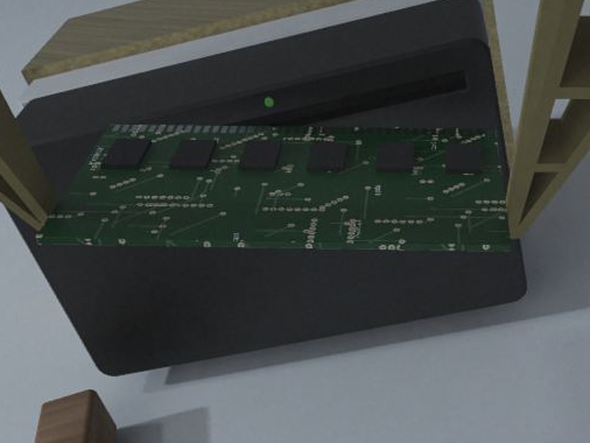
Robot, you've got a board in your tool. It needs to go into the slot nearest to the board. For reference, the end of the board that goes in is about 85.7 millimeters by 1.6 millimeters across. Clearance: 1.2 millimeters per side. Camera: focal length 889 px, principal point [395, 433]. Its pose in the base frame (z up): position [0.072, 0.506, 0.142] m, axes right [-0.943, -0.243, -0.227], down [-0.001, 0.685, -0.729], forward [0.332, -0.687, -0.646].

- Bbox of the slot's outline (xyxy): [96, 72, 467, 172]
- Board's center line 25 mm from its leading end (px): [288, 180]
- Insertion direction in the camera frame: [0.01, -0.67, 0.75]
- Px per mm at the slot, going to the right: 4.5

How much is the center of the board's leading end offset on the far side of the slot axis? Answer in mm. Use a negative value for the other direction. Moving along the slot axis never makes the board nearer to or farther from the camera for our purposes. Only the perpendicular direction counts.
-3.8

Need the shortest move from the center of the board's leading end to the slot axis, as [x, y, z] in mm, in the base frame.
[6.8, 1.7, -0.2]
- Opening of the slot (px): [276, 124]

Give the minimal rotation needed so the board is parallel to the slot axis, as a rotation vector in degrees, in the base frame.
[0, 0, 1]
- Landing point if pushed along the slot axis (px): [305, 116]

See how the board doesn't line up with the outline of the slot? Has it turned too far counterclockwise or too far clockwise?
clockwise
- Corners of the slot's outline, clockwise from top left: [96, 156], [464, 72], [467, 89], [103, 172]
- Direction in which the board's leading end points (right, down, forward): [0.03, -0.67, 0.74]
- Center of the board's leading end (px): [302, 129]

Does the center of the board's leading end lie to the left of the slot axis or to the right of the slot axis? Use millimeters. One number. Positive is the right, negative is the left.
5.8

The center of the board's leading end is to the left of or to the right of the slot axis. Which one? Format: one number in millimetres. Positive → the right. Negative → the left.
5.8
